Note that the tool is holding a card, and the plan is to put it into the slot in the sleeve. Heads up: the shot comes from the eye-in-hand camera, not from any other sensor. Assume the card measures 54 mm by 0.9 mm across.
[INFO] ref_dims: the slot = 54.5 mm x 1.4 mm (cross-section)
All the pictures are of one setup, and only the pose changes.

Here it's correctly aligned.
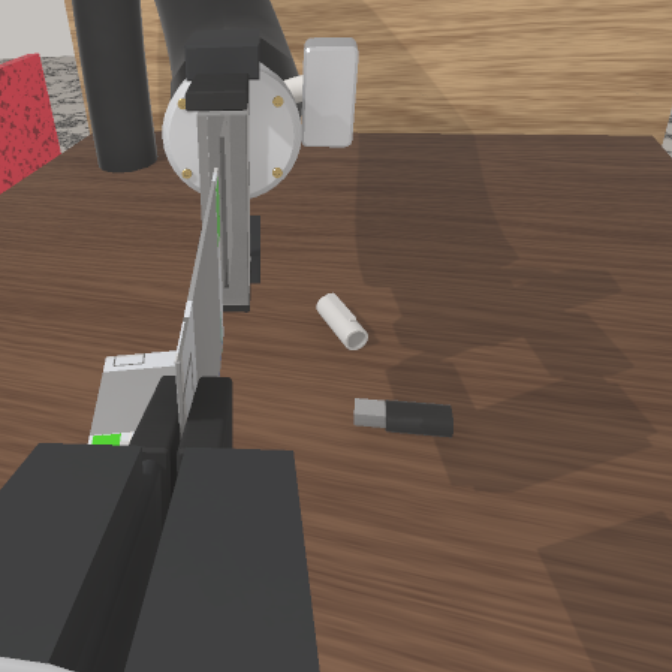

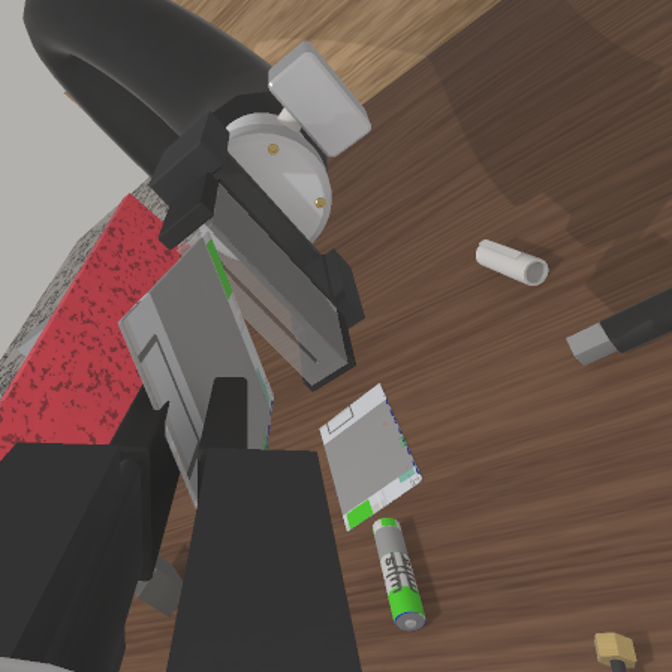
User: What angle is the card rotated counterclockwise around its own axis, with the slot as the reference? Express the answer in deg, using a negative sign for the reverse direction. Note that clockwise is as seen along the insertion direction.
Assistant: -18.8
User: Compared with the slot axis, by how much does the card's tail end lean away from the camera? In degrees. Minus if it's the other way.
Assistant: -15.2
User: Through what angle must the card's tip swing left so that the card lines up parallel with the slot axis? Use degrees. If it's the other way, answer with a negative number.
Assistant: 4.5
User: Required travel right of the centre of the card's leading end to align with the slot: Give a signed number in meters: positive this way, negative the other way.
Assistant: 0.0076
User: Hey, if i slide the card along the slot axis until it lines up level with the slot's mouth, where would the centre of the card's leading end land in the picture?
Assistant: (242,286)

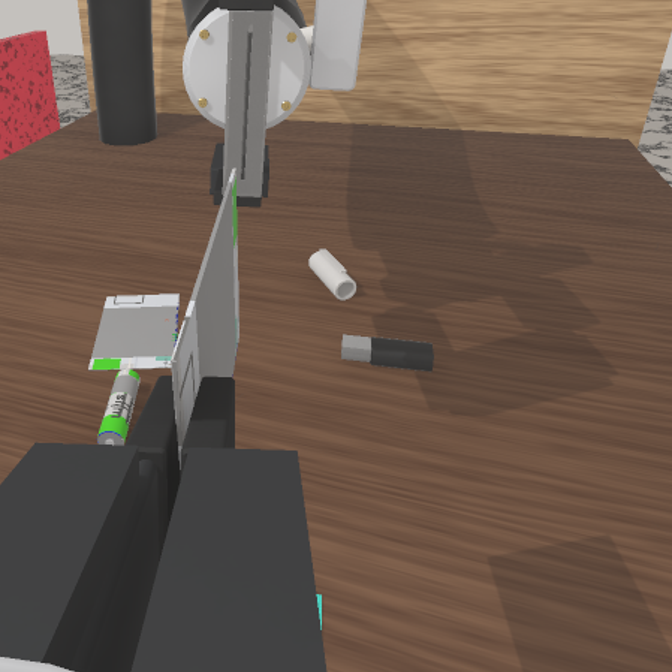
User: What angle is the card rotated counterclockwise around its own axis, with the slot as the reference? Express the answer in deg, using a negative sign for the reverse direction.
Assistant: 3.6
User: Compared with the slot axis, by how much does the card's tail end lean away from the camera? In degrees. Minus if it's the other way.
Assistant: 1.4
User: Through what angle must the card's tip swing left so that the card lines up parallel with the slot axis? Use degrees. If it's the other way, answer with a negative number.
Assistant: 3.6
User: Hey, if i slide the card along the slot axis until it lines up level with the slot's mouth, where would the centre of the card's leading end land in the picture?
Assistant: (242,182)

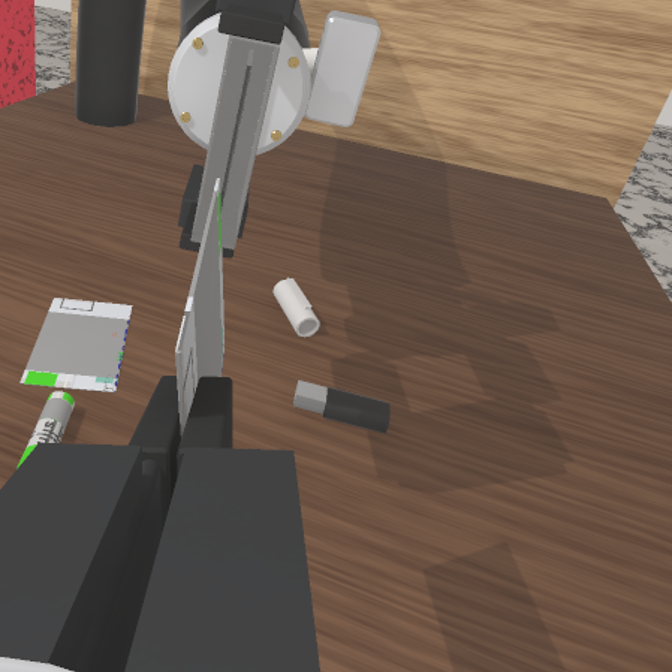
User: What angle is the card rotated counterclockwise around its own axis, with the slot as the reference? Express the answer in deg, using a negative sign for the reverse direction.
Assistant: 12.5
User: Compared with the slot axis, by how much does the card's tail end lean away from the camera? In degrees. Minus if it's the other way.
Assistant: -2.8
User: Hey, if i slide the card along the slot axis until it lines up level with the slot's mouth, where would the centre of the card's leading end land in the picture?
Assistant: (226,224)

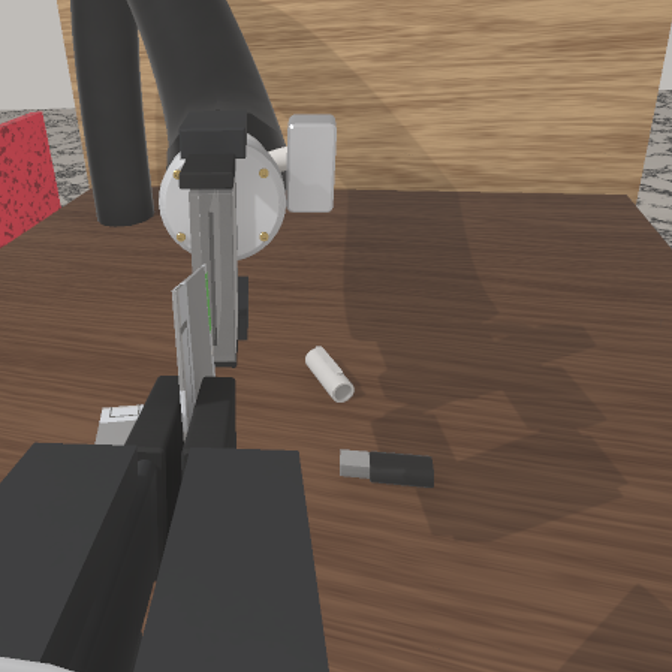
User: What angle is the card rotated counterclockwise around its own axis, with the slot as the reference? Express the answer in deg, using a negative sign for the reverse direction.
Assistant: 4.0
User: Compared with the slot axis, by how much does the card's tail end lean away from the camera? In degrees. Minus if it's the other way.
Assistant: -20.5
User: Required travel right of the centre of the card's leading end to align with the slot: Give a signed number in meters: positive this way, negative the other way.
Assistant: -0.0029
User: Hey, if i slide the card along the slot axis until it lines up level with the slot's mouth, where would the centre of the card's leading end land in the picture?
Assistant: (220,287)

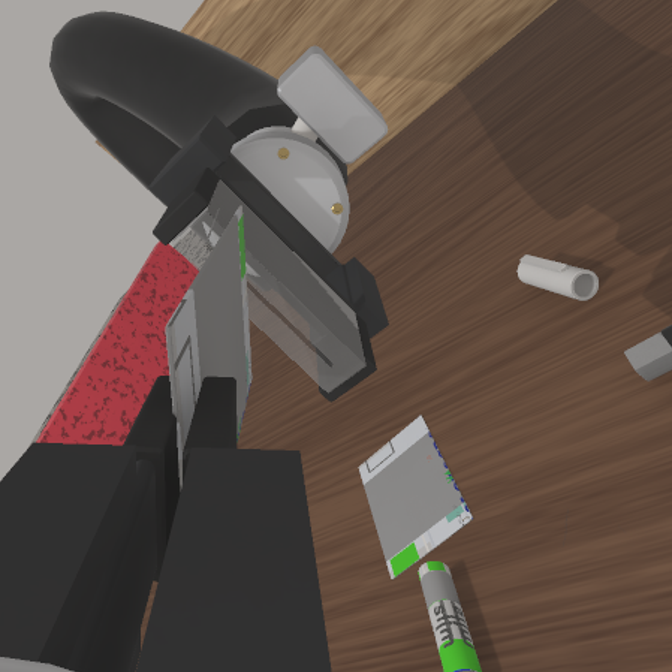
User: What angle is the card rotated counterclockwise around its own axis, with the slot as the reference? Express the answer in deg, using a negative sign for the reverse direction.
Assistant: -40.8
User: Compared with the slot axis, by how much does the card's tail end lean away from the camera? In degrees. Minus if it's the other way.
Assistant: -4.9
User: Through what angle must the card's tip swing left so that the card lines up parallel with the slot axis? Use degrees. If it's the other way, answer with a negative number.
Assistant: 3.4
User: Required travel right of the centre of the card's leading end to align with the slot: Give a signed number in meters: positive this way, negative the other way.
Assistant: 0.0075
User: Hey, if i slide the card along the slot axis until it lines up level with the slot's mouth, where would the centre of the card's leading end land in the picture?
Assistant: (246,291)

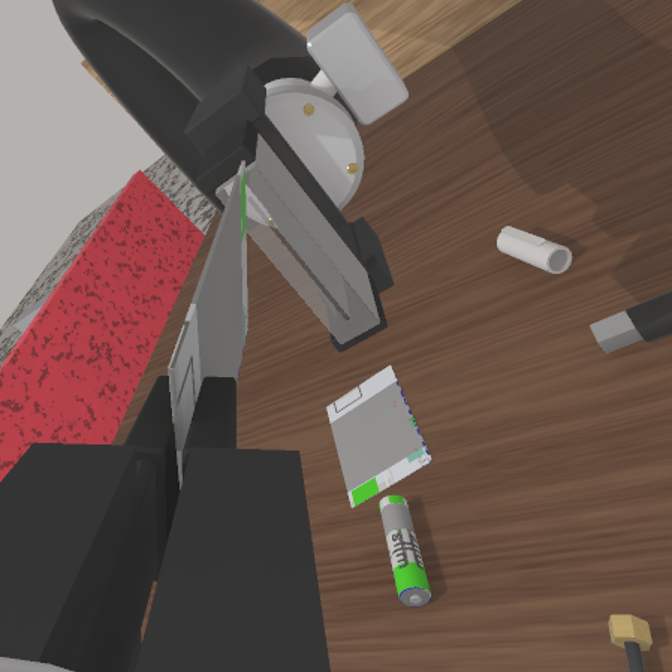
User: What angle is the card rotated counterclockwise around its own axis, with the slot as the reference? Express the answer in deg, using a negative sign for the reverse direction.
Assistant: -36.8
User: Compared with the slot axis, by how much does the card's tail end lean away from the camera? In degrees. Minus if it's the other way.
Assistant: 1.3
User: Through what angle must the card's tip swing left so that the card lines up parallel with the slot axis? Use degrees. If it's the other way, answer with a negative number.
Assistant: 4.0
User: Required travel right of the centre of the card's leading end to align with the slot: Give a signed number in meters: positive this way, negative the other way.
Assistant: 0.0167
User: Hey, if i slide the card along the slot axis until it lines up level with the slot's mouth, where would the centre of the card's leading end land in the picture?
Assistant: (248,223)
